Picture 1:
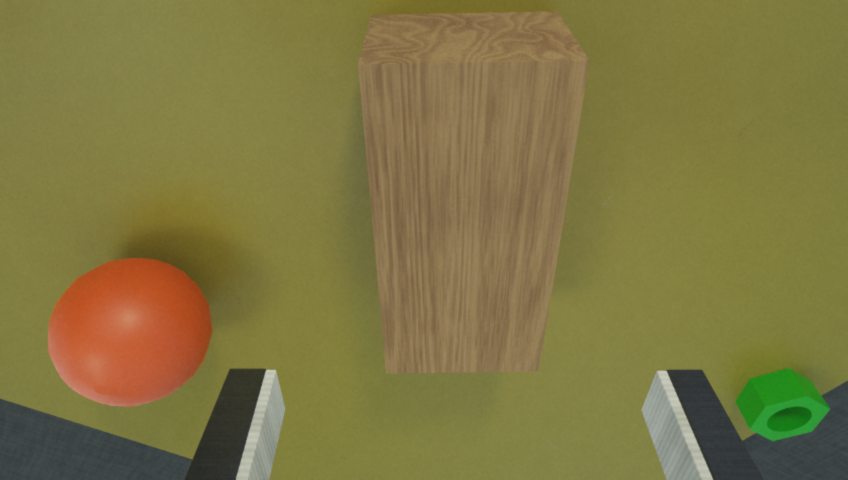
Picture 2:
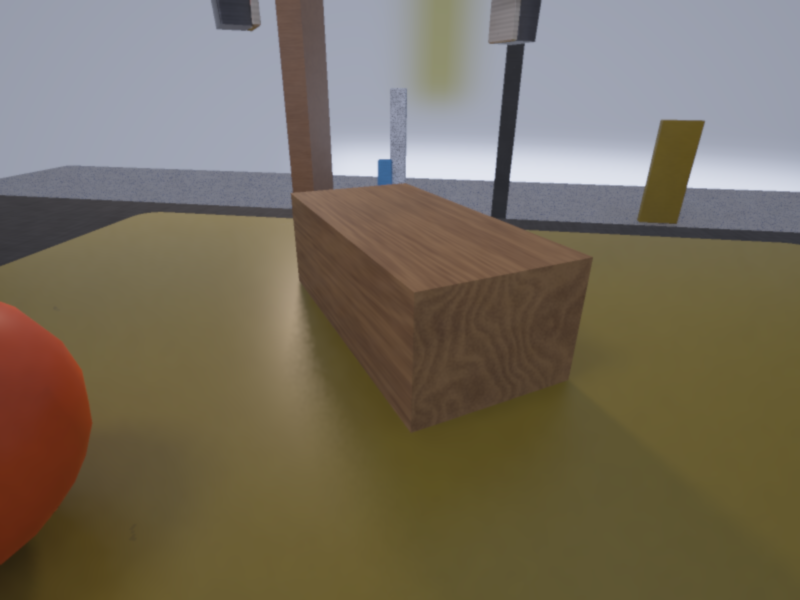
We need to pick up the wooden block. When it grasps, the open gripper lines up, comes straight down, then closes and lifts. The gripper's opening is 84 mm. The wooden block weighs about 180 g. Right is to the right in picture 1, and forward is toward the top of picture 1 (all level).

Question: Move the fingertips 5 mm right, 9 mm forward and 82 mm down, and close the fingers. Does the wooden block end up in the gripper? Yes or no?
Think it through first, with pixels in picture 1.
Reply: Open fingertips: [341, 171] and [592, 172]
Their height above the table: 19 mm
Way in: clear.
The fingers overlap it by 23 mm from their tips.
Width at the pads: 58 mm
Once gripped, the pads press on it head-on.
Weight: about 180 g
Center of mass: [463, 210], 14 mm horizontally from the middle of where it's gripped
The pads can hold that.
Answer: Yes
